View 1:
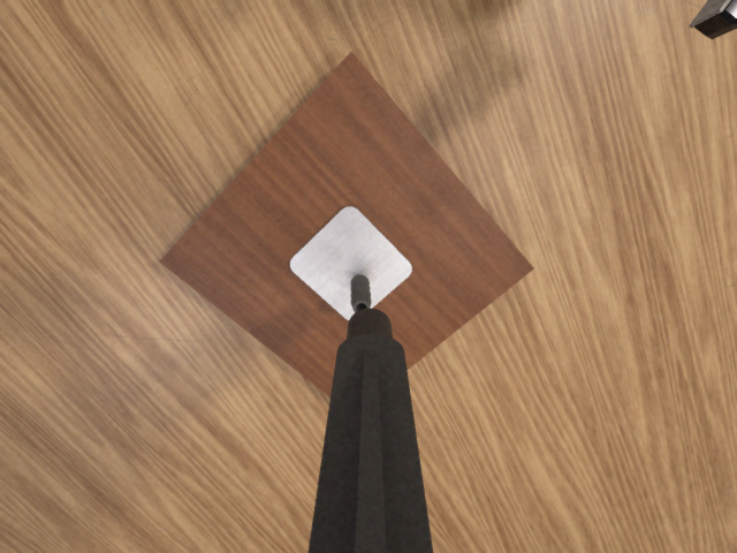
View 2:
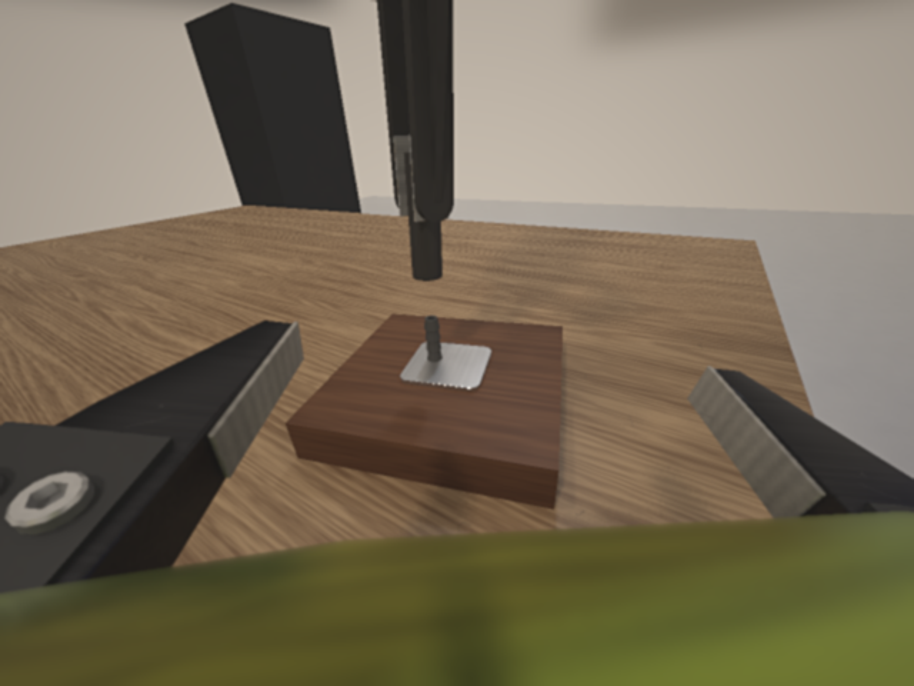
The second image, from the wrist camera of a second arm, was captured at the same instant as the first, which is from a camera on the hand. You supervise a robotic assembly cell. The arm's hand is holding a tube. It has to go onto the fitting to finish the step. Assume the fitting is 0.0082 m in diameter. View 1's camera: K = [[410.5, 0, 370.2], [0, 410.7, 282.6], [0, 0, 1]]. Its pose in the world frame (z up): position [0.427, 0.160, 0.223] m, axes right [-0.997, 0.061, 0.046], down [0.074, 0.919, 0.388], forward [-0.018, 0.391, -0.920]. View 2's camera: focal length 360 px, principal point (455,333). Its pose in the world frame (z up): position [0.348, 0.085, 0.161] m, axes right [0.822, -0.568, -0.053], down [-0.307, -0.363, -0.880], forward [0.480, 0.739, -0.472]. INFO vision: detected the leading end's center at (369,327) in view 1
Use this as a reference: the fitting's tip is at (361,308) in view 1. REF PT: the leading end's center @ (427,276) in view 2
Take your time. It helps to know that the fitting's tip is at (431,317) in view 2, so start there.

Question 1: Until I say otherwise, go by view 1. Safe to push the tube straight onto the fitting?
Not yet. Tilt the tube's back end 3° right, pivoting on its leading end. Shift the tube 2.4 mm left and 4.7 mm farther from the camera. Then push it straight on.
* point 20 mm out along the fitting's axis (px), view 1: (362,334)
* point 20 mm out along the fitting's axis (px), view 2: (427,280)
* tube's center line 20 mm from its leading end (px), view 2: (425,232)
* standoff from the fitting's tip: 23.7 mm
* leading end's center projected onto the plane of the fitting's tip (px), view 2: (431,322)
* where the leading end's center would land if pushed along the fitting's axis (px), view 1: (366,296)
